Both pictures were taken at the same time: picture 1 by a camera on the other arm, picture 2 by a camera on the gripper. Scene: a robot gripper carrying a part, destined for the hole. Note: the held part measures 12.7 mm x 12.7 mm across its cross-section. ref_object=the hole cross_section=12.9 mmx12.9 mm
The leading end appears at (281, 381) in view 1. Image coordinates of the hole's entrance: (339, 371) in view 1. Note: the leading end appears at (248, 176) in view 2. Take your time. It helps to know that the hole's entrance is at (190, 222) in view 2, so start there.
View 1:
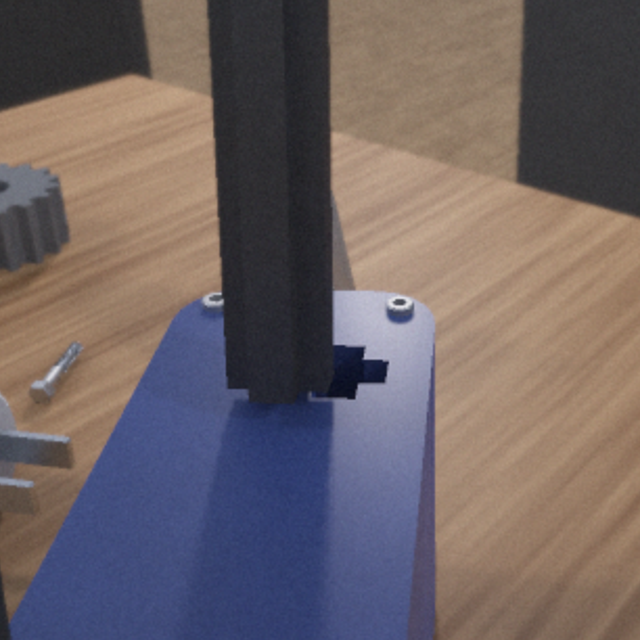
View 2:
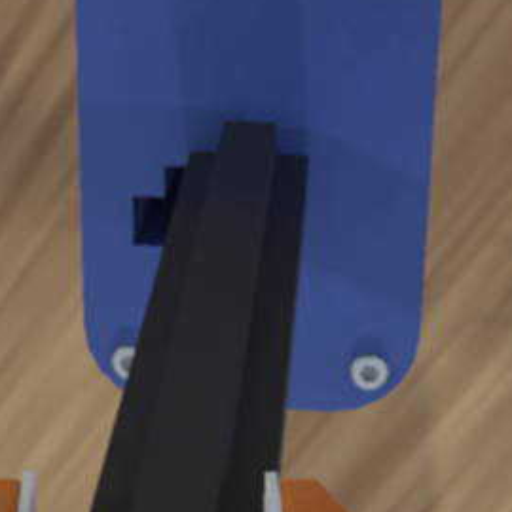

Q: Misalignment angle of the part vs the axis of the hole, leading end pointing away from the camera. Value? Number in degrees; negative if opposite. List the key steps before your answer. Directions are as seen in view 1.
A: If it were straight, the part would be seen about 56° from end-on
It's seen about 65° from end-on
Its rear end leans 65 - 56 = 9° away from the camera, so its leading end points towards the camera
=> -9
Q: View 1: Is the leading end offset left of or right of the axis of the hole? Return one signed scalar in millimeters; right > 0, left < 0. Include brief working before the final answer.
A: Leading end at (281, 381), hole at (339, 371)
Gap along the axis ≈ 2.3 mm
Pushed straight in, it lands at (282, 395)
Its miss has a component of 58.1 px left
Scale that way ≈ 7.64 px/mm
Offset = 58.1 / 7.64 = 7.6 mm
=> -7.6
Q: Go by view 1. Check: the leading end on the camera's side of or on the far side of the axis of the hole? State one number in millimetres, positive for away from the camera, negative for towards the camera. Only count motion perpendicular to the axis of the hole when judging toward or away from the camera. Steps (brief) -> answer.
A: View 1: leading end at (281, 381), hole at (339, 371)
View 2: leading end at (248, 176), hole at (190, 222)
Let g be the gap along the axis, d the offset away from view 1's camera, and s the offset to the right in view 1
s ≈ -7.6 mm
In view 1 it looks -0.8 mm out along the axis: 0.84 g + 0.55 d + 0.02 s = -0.8
In view 2 it looks -6.7 mm out along the axis: 0.31 g + 0.84 d + 0.44 s = -6.7
Solving: g = 2.4 mm, d = -4.9 mm
=> -4.9
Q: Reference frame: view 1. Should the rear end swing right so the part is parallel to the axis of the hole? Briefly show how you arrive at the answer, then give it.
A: Leading end at (281, 381)
30 mm back along its center line: (274, 152)
If it were straight, that would be at (262, 163)
The difference has a component of 11.8 px right
At about 8.72 px/mm, that's 11.8 / 8.72 = 1.4 mm
Its rear end leans asin(1.4 / 30) = 3° that way, so its leading end points left
=> no
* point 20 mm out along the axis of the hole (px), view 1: (332, 238)
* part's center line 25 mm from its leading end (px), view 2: (228, 287)
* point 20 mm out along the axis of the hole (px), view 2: (170, 282)
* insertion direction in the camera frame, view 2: [0.12, -0.36, 0.93]
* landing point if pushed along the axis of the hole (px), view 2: (250, 171)
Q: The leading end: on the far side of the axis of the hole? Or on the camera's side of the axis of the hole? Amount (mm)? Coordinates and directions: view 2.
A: 7.5 mm to the camera's side
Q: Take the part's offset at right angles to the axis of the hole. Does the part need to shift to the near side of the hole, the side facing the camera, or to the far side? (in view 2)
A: far
